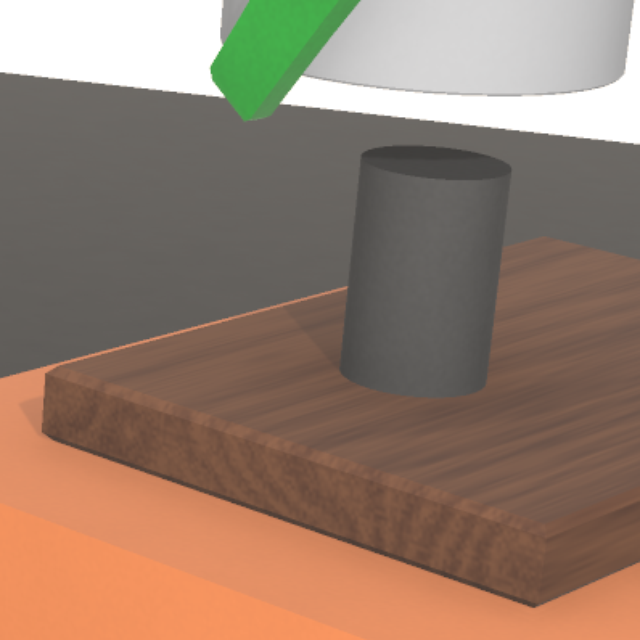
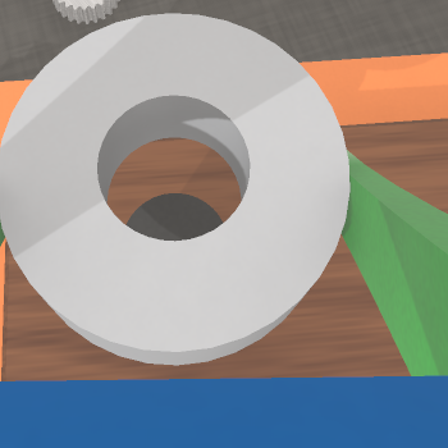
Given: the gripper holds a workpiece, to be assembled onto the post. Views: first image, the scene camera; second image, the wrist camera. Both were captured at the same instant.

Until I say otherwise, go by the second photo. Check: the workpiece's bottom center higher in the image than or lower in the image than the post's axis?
Higher
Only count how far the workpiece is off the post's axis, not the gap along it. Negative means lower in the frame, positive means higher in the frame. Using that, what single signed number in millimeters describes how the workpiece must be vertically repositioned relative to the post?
-4 mm
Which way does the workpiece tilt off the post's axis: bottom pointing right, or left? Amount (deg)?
0.0°
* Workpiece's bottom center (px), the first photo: (420, 54)
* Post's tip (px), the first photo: (436, 162)
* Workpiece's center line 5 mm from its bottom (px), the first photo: (425, 9)
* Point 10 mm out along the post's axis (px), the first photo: (445, 73)
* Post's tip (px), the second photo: (175, 245)
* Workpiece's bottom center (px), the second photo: (174, 200)
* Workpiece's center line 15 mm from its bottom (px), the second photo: (173, 165)
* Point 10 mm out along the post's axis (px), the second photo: (174, 228)
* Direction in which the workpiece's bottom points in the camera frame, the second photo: [-0.02, 0.45, 0.89]
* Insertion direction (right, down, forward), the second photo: [-0.02, 0.45, 0.89]
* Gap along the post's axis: 11 mm
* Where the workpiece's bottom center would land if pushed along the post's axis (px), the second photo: (174, 221)
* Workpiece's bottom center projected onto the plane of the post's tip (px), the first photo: (409, 155)
